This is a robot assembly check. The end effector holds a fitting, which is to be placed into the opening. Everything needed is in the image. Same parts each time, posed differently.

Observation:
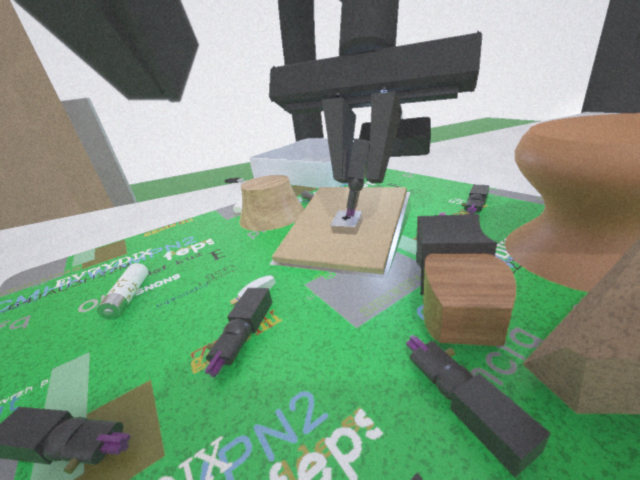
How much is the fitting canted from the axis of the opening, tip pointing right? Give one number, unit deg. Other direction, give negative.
-20
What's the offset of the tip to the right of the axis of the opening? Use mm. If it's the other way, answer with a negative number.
3.3
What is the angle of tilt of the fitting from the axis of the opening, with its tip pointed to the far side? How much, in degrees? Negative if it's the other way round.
-17
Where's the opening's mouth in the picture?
(346, 217)
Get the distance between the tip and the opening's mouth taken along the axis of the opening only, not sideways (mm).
2.3 mm

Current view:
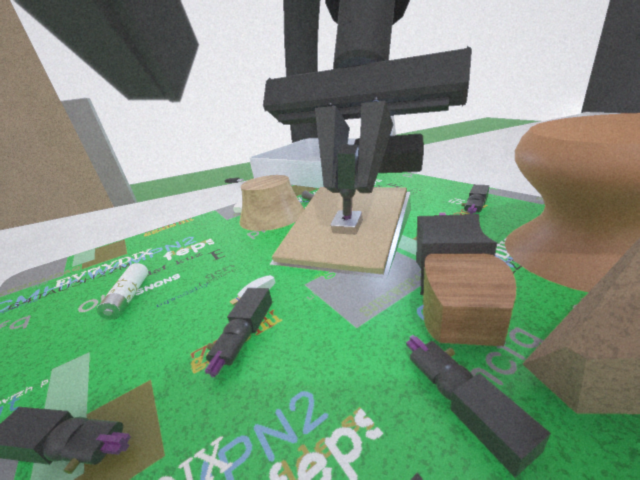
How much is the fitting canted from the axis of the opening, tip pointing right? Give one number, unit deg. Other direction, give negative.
-9
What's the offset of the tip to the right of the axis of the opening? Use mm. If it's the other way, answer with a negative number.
1.0
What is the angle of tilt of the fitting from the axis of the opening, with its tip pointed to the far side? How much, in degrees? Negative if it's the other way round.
4
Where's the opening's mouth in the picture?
(346, 217)
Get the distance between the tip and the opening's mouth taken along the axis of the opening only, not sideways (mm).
0.9 mm

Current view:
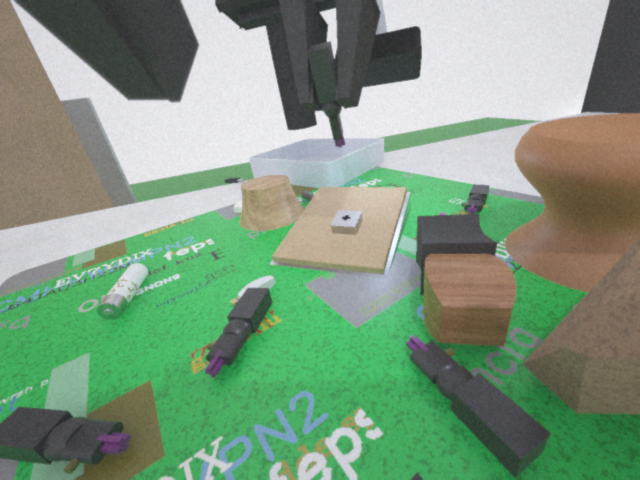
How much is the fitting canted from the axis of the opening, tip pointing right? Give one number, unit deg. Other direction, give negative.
2
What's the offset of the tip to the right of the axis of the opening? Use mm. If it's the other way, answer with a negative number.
5.4
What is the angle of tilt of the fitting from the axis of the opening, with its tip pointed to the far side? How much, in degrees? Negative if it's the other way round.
5
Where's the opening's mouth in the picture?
(346, 217)
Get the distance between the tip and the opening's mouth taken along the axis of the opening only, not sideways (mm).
60.5 mm

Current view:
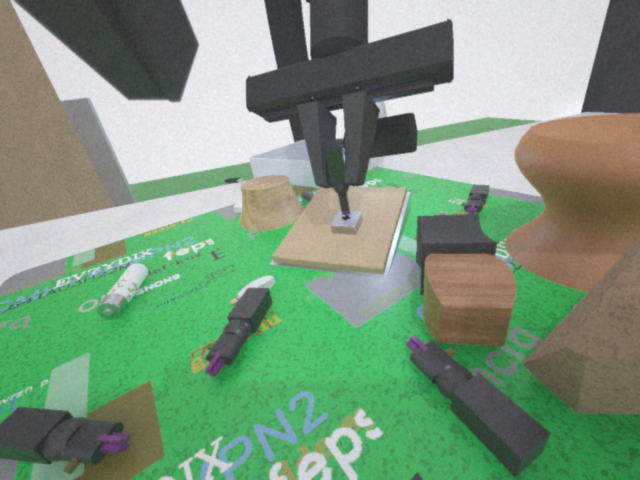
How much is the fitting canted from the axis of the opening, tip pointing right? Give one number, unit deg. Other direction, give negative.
0
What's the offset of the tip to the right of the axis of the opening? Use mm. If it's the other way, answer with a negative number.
0.8
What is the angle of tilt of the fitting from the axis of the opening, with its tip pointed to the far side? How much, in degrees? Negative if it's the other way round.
0
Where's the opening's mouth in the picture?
(346, 217)
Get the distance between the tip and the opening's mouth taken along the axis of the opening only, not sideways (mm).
4.3 mm

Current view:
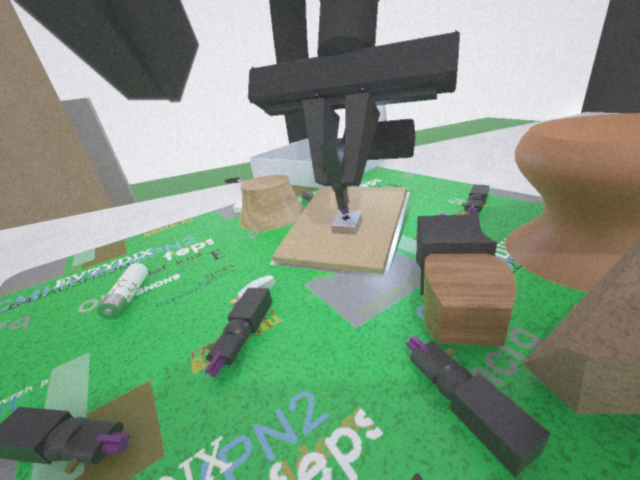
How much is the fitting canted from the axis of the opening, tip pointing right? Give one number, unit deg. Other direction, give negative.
0
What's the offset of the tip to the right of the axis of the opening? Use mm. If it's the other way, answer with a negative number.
0.0
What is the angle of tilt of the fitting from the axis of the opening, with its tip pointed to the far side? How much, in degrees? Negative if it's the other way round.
0
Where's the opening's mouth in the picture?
(346, 217)
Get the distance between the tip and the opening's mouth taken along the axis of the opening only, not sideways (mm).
4.8 mm

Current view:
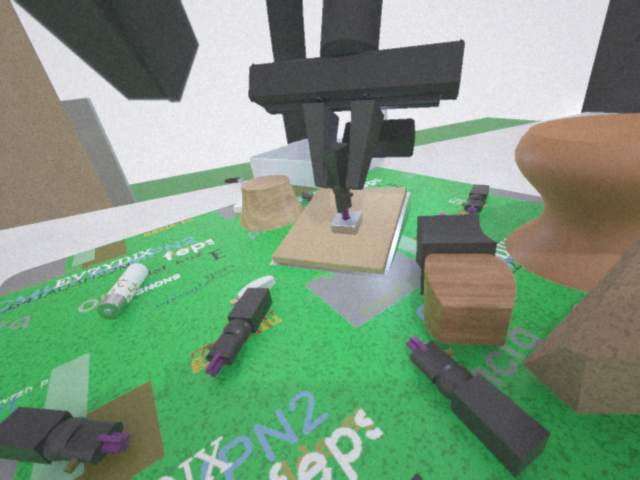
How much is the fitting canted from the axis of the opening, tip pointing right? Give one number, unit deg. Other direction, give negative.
-2
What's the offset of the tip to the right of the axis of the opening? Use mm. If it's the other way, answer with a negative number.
-0.1
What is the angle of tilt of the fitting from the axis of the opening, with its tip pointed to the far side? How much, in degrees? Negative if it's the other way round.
-1
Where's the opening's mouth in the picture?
(346, 217)
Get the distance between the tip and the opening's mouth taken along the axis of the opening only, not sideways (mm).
0.3 mm

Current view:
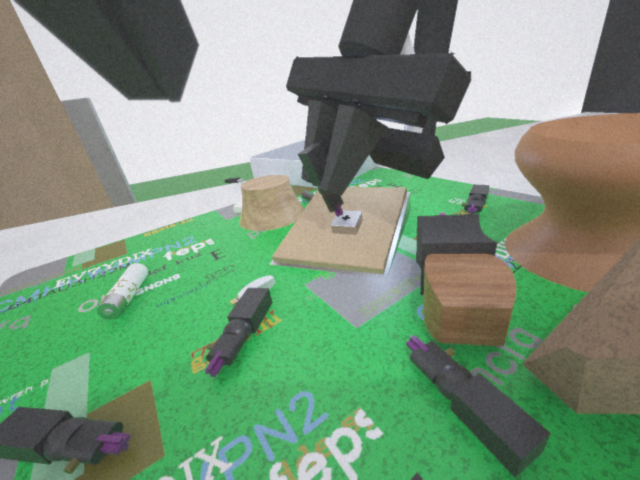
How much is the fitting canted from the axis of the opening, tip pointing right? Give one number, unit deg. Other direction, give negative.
12
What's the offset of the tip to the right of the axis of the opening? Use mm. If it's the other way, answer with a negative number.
-4.3
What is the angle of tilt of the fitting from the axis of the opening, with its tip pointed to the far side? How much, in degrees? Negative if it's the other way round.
-6
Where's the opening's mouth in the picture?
(346, 217)
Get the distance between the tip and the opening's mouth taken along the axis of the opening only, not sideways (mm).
2.9 mm

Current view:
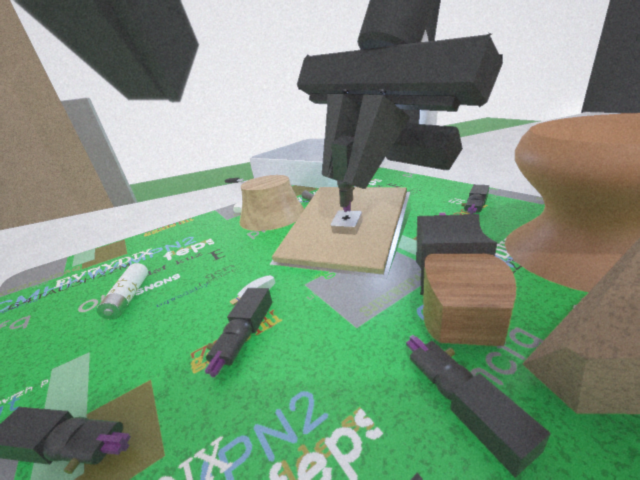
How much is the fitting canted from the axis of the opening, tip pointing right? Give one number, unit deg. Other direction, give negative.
-7
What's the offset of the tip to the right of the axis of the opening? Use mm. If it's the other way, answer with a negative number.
1.7
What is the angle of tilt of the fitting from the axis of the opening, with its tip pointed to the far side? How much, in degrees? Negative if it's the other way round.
3
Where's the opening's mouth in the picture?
(346, 217)
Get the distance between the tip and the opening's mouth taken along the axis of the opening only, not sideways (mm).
4.4 mm
